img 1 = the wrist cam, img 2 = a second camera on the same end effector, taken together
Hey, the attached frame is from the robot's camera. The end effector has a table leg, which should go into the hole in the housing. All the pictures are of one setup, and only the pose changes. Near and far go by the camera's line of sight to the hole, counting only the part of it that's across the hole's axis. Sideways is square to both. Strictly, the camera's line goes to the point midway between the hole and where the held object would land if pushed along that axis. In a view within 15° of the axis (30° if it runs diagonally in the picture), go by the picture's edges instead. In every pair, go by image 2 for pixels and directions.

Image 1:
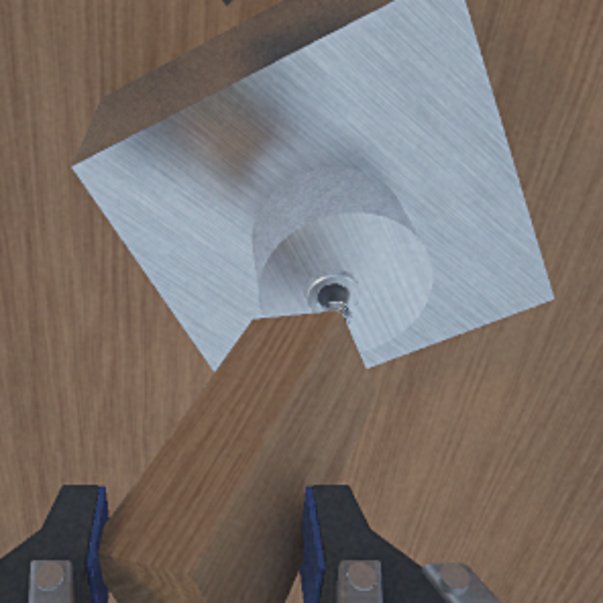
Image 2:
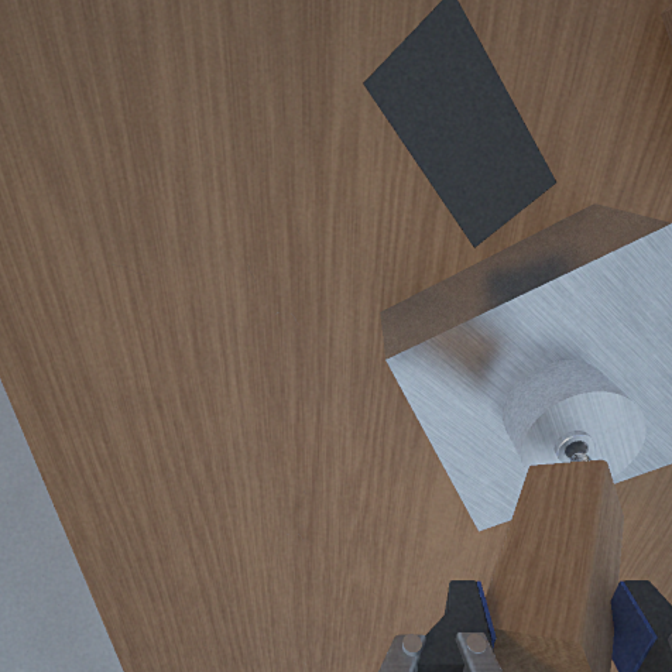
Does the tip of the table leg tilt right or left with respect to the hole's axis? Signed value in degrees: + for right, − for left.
24
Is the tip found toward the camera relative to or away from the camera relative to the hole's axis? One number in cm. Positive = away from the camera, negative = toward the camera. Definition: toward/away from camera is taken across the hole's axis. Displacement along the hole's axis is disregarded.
0.29
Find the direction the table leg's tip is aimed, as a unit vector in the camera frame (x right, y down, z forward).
[0.48, -0.49, 0.72]

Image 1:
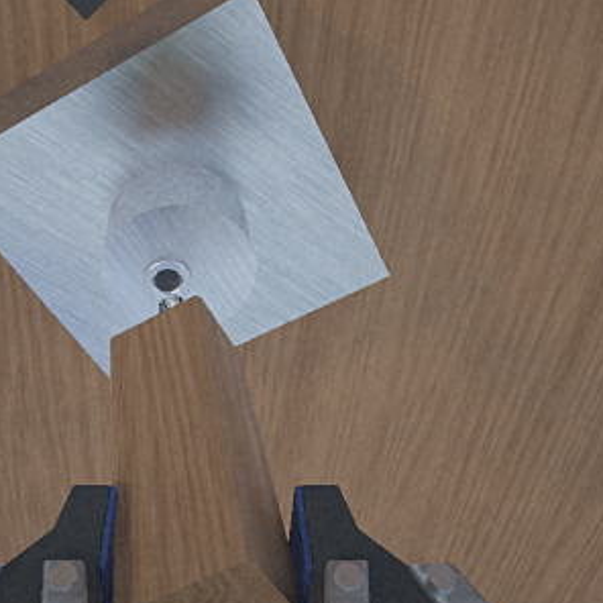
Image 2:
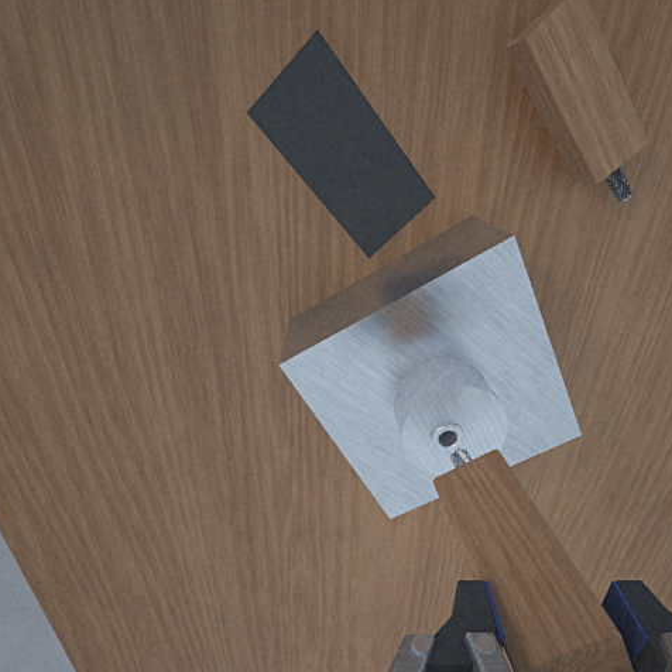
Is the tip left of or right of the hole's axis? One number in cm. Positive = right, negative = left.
0.17
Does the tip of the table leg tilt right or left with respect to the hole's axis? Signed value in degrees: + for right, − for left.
-4
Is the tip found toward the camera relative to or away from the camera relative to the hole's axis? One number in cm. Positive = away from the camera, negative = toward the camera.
-0.13
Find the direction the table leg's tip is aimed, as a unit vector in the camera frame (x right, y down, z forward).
[-0.13, -0.51, 0.85]

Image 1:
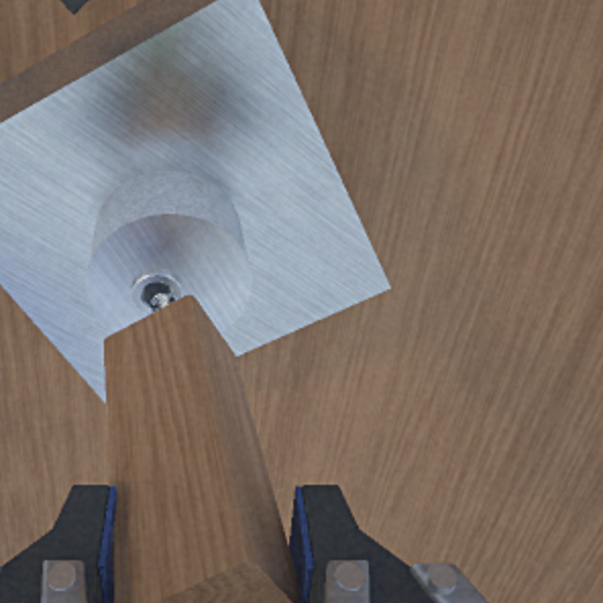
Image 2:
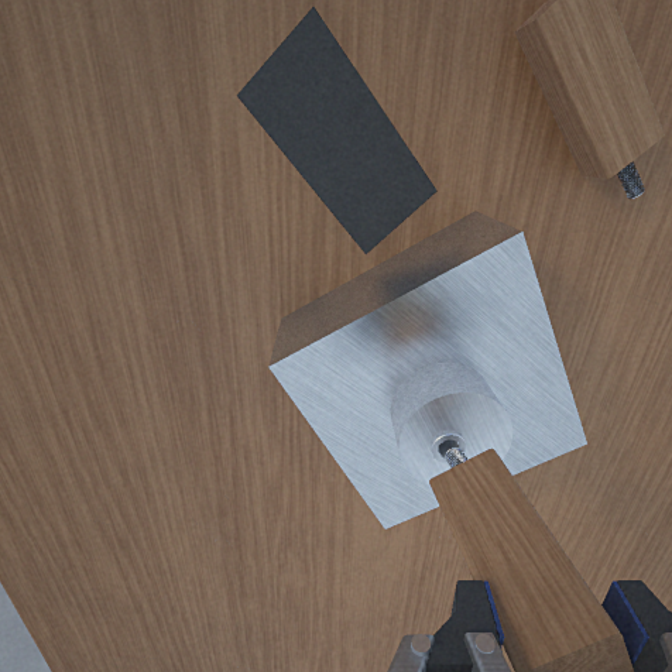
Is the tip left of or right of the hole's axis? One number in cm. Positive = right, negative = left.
0.12
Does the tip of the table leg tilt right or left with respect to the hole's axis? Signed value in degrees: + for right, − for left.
-5
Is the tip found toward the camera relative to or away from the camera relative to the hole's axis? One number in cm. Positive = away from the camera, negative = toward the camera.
0.20
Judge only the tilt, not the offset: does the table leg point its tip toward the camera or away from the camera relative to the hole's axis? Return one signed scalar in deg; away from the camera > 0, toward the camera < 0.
-2
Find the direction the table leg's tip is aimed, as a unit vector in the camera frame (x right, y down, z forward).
[-0.15, -0.52, 0.84]

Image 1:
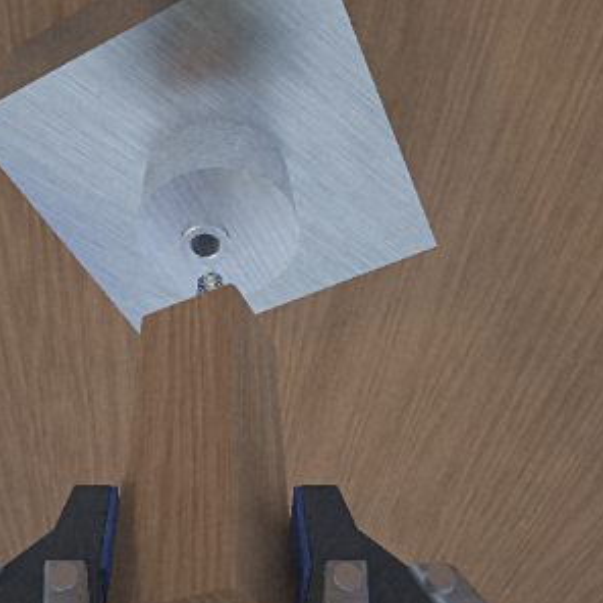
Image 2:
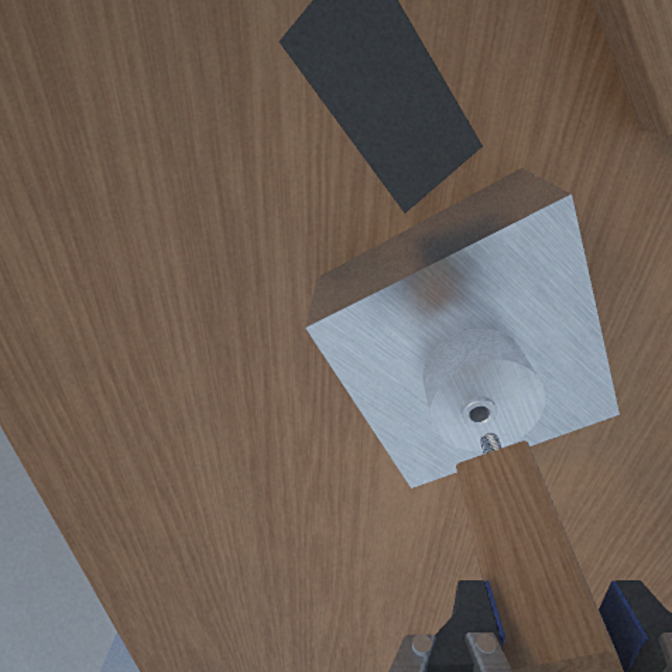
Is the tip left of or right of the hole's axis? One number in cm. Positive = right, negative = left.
0.02
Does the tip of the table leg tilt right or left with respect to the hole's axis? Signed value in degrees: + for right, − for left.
1
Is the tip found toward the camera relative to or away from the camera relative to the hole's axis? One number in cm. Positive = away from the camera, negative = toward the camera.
0.36
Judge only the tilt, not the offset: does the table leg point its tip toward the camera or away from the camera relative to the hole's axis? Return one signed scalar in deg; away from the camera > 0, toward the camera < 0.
0
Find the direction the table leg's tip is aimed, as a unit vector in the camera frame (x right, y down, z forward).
[0.02, -0.61, 0.79]

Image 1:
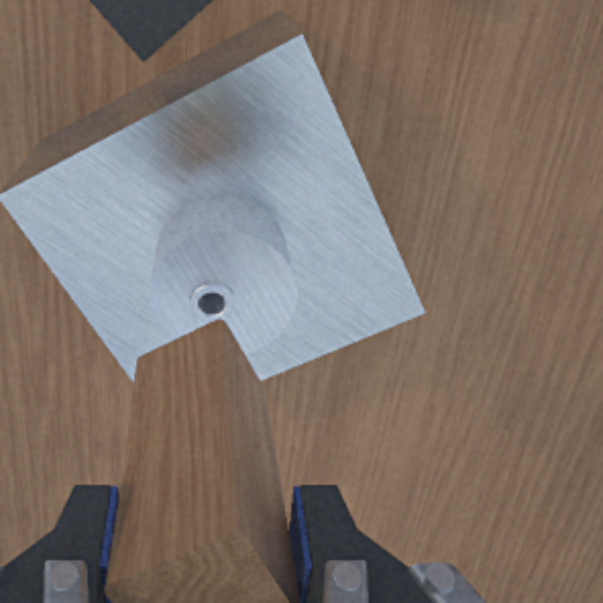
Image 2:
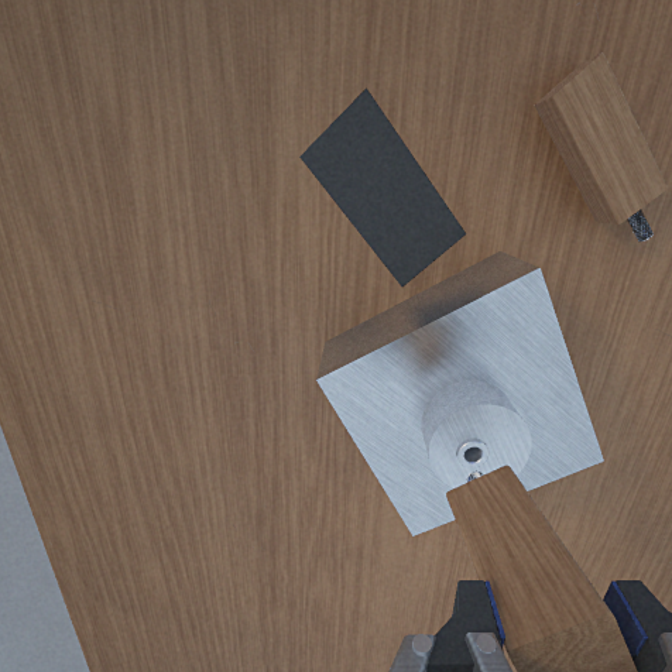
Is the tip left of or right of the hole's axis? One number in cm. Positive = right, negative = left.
-0.32
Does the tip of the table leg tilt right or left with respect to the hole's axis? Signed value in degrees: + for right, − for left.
-3
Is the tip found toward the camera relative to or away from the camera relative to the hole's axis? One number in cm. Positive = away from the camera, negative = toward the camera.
-0.17
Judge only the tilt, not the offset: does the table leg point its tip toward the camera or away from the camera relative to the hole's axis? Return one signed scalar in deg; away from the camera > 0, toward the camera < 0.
5
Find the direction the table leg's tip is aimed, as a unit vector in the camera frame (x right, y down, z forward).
[-0.02, -0.36, 0.93]
